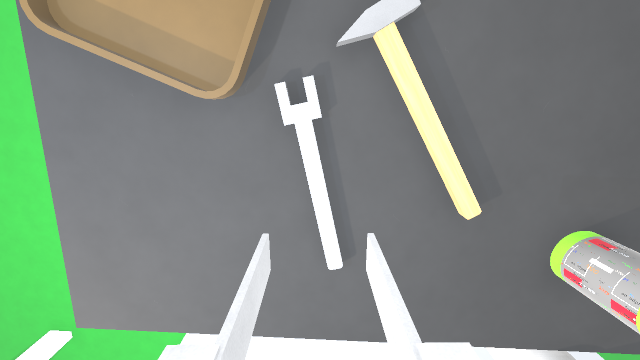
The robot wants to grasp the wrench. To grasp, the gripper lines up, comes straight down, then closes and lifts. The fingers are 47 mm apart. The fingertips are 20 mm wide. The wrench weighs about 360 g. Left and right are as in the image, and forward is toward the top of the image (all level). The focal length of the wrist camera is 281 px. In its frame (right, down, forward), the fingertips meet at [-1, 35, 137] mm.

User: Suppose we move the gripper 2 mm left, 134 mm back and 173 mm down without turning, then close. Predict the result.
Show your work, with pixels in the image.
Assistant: Open fingertips: [296, 280] and [335, 280]
Their height above the table: 6 mm
Way in: clear.
Between the pads: nothing. They close 7 mm to the side of it.
Answer: The fingers miss it, and close on air.
